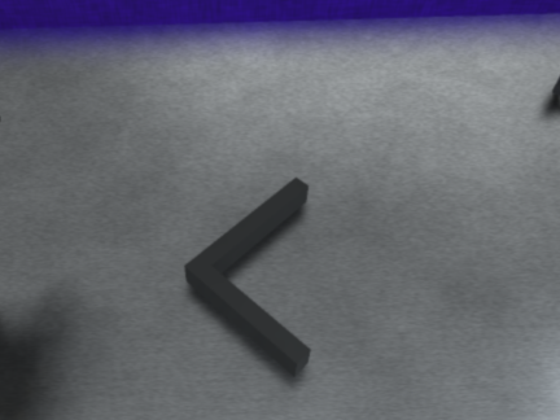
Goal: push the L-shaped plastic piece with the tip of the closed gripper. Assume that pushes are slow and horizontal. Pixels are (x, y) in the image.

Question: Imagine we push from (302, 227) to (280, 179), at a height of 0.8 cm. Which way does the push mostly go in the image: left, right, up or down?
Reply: up

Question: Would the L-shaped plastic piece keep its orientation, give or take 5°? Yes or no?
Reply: No
